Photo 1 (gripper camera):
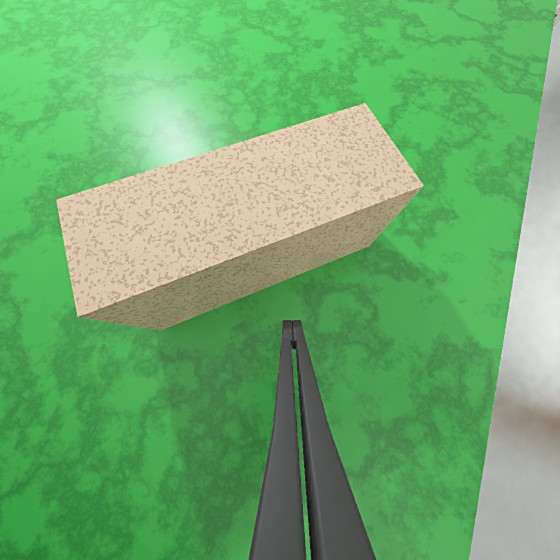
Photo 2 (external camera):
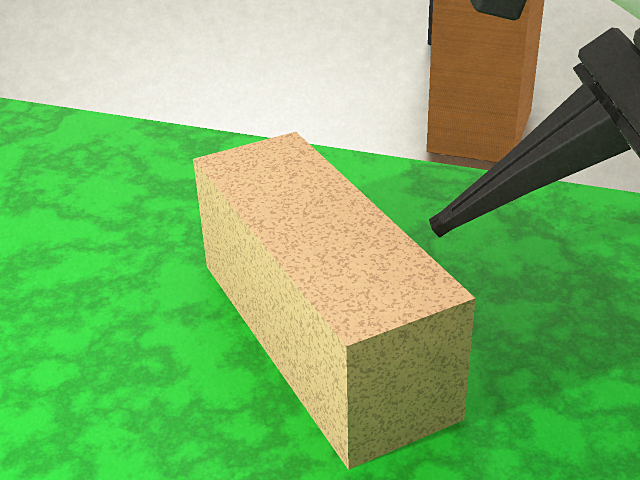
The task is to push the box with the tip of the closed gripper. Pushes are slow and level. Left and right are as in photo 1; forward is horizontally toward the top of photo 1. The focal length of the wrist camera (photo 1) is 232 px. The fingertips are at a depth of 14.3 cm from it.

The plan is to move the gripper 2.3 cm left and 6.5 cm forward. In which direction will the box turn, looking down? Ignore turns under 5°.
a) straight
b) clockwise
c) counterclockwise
a
